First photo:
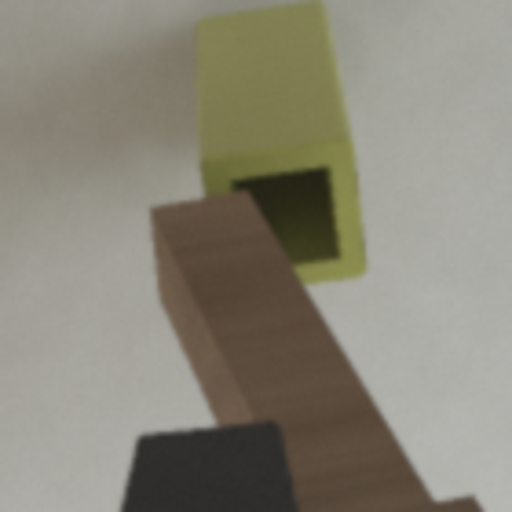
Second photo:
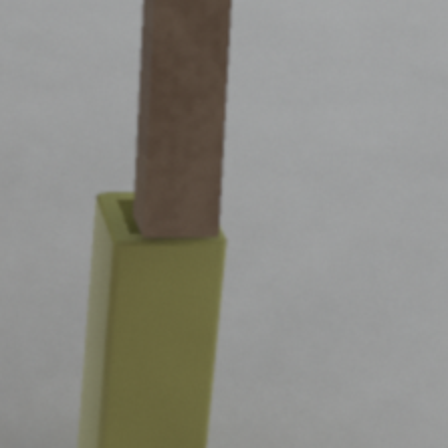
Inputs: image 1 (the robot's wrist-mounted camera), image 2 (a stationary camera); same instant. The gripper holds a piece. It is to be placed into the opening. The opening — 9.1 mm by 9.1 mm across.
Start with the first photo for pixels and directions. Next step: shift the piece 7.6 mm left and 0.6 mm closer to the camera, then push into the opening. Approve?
No. That move goes the wrong way. Tilt the piece's tail end 11.0° left, pivoting on its tip. Turn it 3.2° counterclockwise, as seen from its tail end. Shift the piece 7.6 mm right and 0.6 mm closer to the camera. Then push it straight in.
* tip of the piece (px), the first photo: [202, 245]
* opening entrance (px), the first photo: [285, 220]
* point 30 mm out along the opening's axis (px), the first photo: [304, 377]
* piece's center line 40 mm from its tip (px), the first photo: [314, 457]
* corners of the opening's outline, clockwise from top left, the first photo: [228, 181], [329, 165], [340, 259], [241, 273]
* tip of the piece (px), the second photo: [175, 226]
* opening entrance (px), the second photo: [160, 215]
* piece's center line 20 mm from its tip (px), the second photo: [183, 59]
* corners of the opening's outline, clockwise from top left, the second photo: [117, 199], [190, 198], [205, 232], [130, 233]
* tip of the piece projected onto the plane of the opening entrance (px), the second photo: [174, 244]
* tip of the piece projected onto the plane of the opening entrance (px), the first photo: [201, 233]
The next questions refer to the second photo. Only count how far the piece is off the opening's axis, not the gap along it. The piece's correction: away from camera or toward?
Away from the camera.
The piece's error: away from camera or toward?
Toward the camera.
